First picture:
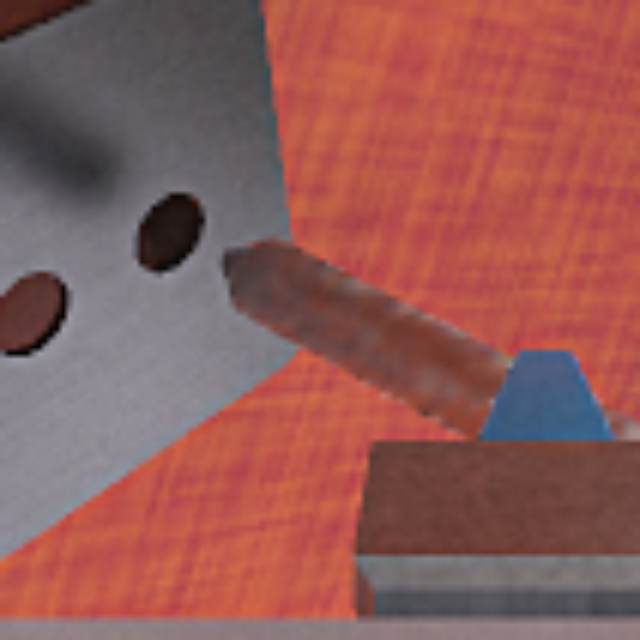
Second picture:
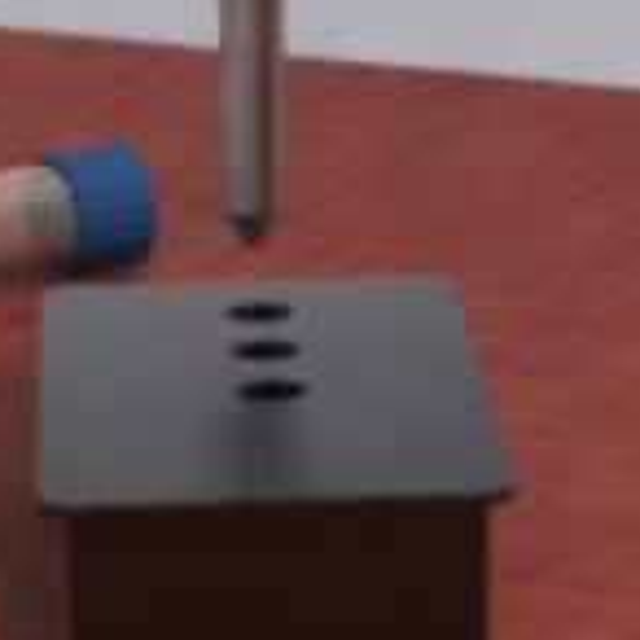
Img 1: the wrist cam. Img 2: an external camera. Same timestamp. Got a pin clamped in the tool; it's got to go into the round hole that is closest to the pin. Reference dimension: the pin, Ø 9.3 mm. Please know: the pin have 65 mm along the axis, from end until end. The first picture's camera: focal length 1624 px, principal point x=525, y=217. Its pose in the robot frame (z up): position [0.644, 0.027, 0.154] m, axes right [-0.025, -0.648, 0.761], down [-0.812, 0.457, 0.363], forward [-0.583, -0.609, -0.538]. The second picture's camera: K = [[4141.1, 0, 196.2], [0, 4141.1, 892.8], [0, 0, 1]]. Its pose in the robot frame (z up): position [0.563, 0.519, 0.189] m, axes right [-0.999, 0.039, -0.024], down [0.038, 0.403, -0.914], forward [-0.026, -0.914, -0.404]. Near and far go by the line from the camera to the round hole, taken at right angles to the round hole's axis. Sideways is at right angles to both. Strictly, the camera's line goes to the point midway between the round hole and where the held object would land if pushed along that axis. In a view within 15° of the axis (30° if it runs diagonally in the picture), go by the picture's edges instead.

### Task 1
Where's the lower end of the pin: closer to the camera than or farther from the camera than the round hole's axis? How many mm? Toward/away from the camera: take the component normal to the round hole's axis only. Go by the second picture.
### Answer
0.2 mm farther
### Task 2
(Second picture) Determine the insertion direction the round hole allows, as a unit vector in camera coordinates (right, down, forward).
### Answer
[0.02, 0.91, 0.40]
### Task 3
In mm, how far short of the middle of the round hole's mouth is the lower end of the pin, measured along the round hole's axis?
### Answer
9.7 mm
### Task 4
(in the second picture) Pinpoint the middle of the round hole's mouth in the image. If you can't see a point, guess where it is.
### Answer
x=259, y=312
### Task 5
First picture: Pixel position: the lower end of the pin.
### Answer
x=226, y=258
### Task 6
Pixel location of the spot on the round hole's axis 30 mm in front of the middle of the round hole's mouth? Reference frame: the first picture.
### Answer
x=354, y=339
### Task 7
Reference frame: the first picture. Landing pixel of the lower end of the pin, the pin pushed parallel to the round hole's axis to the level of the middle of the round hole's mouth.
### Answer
x=170, y=226
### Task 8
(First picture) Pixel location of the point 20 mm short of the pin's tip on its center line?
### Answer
x=359, y=328
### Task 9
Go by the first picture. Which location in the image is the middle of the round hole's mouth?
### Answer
x=170, y=233
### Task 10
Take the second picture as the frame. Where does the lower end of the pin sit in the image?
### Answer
x=251, y=246
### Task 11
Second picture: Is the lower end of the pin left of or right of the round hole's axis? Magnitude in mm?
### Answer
0.9 mm left
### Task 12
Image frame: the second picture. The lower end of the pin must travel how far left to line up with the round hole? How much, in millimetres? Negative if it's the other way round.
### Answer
-0.9
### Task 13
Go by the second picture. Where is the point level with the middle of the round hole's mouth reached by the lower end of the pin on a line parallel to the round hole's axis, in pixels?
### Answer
x=253, y=312
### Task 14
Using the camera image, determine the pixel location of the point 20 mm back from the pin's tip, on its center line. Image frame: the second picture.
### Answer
x=251, y=106
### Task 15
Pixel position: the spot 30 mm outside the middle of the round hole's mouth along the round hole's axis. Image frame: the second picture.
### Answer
x=255, y=106
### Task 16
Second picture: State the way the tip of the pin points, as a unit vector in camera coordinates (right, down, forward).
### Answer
[0.01, 0.93, 0.37]
